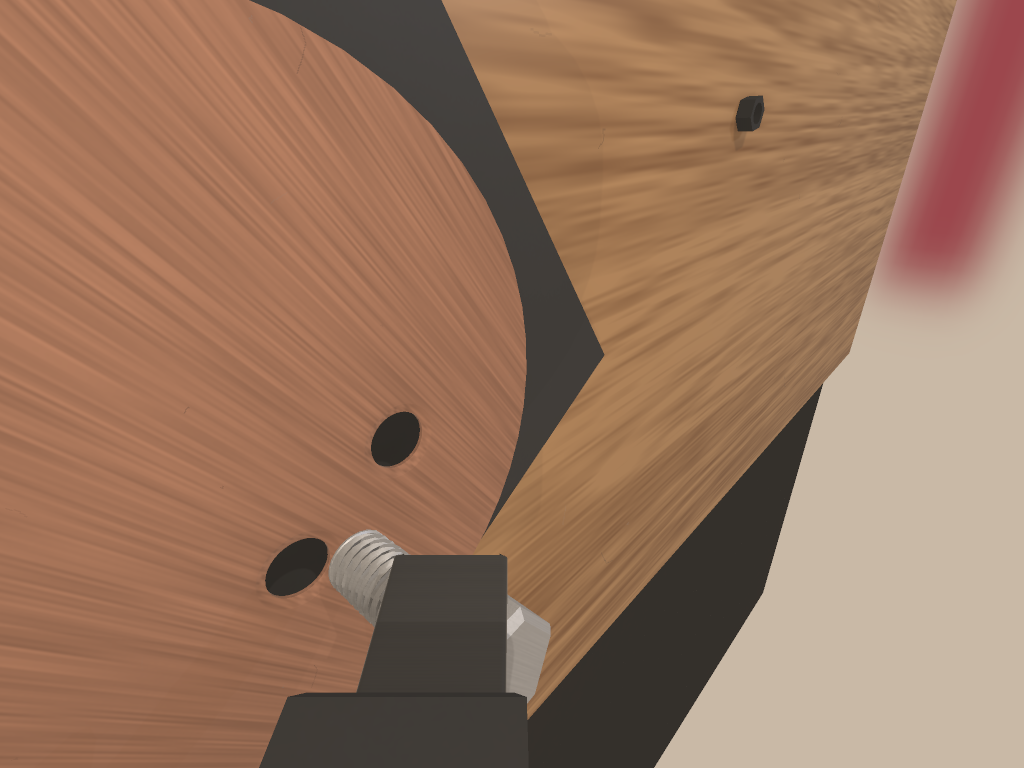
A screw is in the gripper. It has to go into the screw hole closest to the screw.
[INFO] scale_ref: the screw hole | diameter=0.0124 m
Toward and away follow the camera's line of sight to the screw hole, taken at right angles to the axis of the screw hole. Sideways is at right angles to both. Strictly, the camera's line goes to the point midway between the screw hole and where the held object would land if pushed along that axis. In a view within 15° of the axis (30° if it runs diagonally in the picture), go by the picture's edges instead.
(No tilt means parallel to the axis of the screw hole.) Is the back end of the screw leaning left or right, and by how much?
Right, 2.7°

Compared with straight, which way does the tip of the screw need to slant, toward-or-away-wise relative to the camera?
Toward the camera

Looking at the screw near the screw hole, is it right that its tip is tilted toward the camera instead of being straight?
No

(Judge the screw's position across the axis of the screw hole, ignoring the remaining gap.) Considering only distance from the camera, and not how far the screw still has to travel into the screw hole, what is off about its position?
It is too close to the camera

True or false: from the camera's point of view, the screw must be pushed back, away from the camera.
True

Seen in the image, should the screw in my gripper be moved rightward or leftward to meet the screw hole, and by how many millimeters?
Leftward, 8.0 mm

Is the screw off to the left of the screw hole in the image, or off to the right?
It's off to the right.

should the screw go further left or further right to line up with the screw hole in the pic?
further left
